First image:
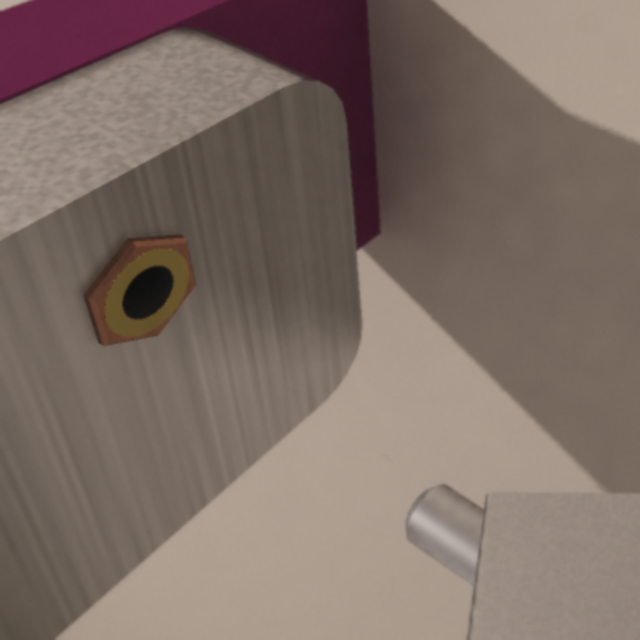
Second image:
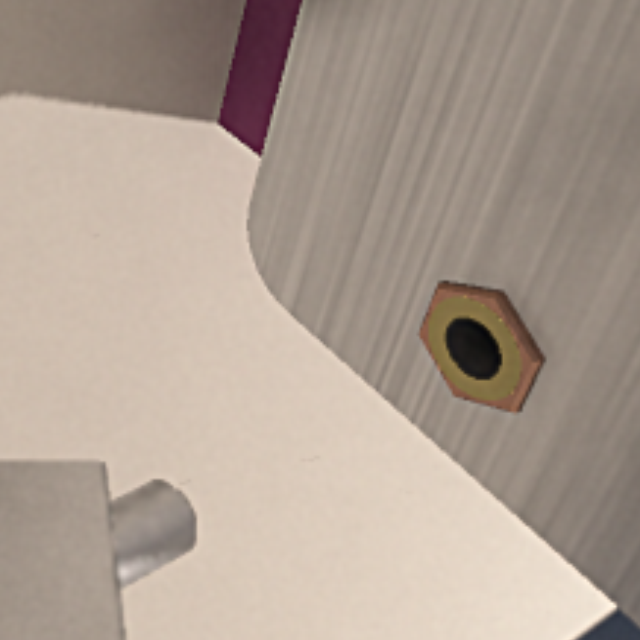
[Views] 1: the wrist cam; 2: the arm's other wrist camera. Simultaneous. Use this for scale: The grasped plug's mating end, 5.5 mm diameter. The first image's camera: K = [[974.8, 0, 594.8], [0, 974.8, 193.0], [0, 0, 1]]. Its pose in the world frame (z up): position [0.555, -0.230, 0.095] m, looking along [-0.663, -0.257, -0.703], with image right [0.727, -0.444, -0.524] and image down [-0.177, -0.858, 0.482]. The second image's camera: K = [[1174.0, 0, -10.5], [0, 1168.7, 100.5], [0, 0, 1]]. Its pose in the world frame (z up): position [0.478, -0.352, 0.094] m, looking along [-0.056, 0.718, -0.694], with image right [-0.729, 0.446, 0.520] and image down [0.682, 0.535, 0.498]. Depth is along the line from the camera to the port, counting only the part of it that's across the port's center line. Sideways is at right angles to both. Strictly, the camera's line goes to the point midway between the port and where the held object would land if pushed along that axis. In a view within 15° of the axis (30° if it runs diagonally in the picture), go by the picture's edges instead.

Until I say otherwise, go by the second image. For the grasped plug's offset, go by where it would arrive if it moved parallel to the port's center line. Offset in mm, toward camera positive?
3.1 mm
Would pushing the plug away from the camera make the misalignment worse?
No
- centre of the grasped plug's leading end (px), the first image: (420, 507)
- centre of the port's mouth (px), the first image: (148, 292)
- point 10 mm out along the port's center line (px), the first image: (218, 335)
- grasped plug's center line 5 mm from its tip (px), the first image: (466, 538)
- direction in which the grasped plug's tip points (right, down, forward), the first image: [-0.83, -0.39, 0.39]
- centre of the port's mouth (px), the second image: (473, 348)
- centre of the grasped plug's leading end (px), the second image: (179, 511)
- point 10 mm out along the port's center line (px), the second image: (397, 385)
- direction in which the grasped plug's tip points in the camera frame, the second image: [0.84, -0.23, 0.50]
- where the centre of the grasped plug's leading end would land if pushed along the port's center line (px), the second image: (504, 349)
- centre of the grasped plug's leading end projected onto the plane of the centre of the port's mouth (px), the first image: (130, 322)
